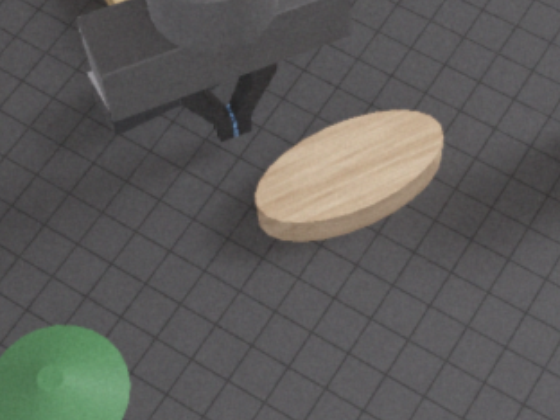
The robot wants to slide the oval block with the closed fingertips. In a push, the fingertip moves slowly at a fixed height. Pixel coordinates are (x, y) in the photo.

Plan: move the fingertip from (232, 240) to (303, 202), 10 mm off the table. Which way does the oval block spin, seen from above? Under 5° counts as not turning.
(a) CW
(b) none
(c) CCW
b
